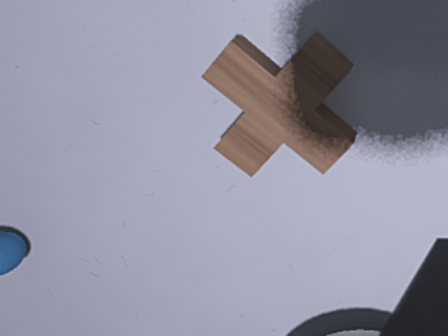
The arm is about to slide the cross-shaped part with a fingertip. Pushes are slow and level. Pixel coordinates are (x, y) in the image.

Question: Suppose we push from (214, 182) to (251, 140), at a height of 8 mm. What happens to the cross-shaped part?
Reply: It slides along with almost no turn.
